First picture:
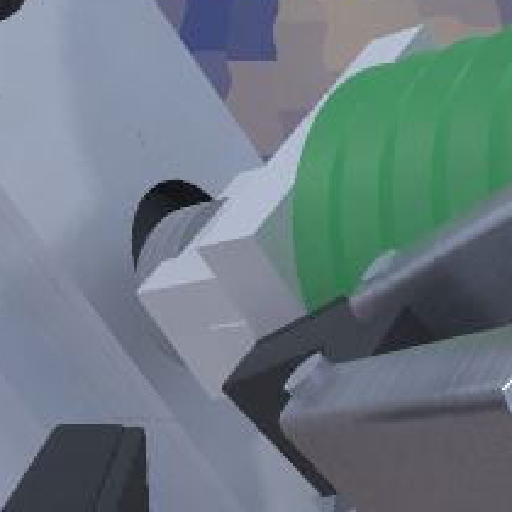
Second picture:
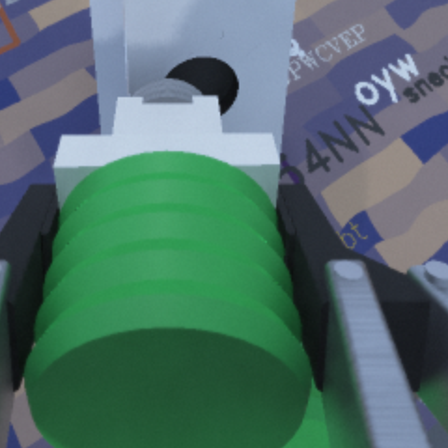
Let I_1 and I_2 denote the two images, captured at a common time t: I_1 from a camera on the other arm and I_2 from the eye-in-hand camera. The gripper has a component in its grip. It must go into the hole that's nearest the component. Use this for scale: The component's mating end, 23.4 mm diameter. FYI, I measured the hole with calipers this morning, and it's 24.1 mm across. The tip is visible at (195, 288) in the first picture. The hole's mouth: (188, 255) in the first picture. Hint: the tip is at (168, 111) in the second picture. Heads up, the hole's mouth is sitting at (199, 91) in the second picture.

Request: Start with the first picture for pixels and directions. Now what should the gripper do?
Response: Tilt the component's back end 5° toward the top of the picture and 7° further from the camera, pivoting on its tip. Shift the component 5 mm toward the top of the picture and 10 mm further from the camera. Then guide it straight in.
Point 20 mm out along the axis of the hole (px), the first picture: (286, 222)
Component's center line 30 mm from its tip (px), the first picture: (345, 259)
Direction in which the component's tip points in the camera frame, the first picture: [-0.76, 0.25, 0.60]
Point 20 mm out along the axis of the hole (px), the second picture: (214, 132)
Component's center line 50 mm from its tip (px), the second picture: (168, 260)
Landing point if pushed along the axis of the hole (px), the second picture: (164, 95)
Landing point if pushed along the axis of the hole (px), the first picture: (156, 300)
